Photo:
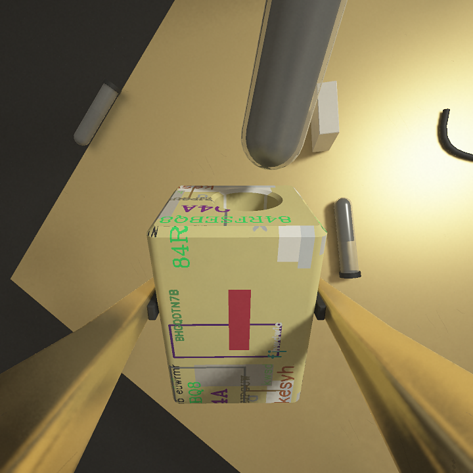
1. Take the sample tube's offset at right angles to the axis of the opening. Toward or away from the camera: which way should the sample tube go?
Toward the camera

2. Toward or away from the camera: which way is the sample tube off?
Away from the camera

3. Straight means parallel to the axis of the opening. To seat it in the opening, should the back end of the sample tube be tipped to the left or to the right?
left

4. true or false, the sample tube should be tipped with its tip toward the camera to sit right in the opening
true

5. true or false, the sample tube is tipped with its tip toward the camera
false

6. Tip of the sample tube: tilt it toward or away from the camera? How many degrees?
Toward, 3°

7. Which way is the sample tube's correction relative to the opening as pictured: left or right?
Left
